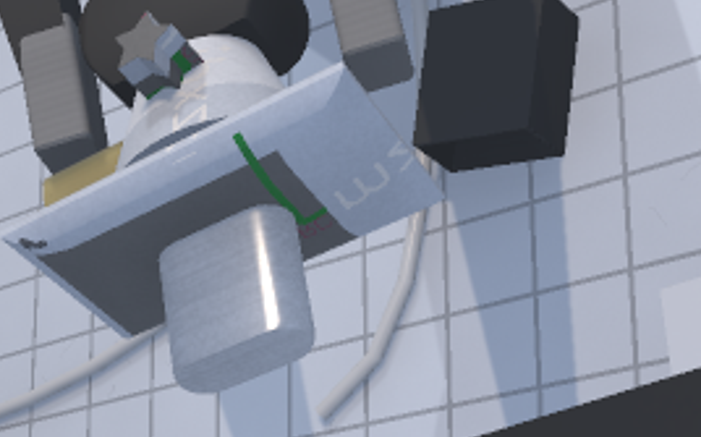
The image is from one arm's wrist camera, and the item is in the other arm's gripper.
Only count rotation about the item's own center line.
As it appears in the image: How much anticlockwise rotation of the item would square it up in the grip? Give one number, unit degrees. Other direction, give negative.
-14

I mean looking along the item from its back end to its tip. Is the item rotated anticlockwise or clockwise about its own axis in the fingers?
clockwise
